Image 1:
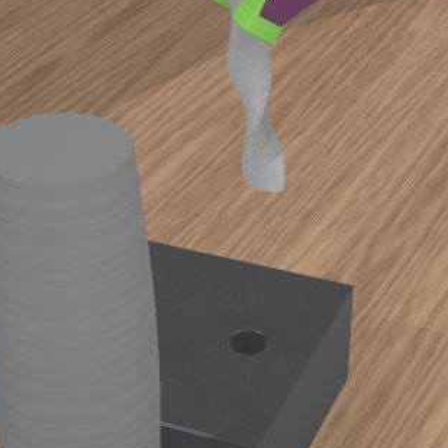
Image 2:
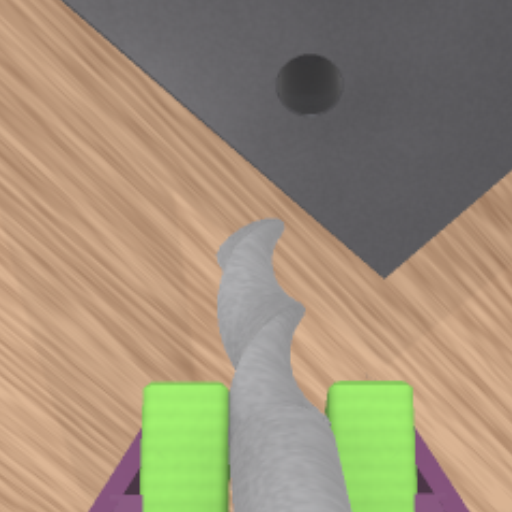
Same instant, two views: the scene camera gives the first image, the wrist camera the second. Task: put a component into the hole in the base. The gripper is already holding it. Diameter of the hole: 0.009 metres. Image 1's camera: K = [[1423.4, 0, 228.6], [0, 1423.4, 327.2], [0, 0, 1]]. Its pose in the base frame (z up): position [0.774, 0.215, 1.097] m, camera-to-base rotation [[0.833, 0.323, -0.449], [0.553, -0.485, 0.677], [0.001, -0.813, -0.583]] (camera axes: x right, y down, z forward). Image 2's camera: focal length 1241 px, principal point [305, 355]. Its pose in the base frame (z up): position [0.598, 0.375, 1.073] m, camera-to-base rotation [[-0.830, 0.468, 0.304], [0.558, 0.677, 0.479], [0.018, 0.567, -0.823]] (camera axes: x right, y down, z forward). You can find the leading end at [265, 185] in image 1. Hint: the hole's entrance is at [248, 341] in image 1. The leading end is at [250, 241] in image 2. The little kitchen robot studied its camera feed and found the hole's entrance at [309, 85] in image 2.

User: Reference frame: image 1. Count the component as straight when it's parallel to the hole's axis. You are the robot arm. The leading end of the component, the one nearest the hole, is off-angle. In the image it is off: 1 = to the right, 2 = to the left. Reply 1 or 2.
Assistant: 1
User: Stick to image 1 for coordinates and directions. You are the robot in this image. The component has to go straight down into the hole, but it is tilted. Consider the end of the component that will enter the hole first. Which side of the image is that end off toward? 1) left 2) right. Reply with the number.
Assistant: 2
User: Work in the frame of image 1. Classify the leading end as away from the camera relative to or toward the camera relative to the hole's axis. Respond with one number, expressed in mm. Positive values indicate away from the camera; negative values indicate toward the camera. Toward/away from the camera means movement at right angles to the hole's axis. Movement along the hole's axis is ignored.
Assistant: -7
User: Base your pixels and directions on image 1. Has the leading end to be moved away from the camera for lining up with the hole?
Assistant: yes
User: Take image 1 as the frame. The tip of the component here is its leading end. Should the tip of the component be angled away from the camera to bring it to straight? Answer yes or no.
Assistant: yes
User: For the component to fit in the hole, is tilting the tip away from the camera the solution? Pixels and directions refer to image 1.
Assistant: Yes
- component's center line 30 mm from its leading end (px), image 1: [246, 49]
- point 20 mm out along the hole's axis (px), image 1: [249, 267]
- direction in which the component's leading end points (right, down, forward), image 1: [0.14, 0.82, 0.55]
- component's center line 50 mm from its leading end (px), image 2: [288, 491]
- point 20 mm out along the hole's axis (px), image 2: [312, 146]
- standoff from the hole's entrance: 45 mm
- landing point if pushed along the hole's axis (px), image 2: [256, 87]
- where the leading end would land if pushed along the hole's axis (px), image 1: [262, 360]
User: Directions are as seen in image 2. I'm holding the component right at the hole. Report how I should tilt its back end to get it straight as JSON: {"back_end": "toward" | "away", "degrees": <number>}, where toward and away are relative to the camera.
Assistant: {"back_end": "away", "degrees": 7}
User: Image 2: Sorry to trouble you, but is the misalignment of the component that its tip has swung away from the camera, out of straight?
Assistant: Yes
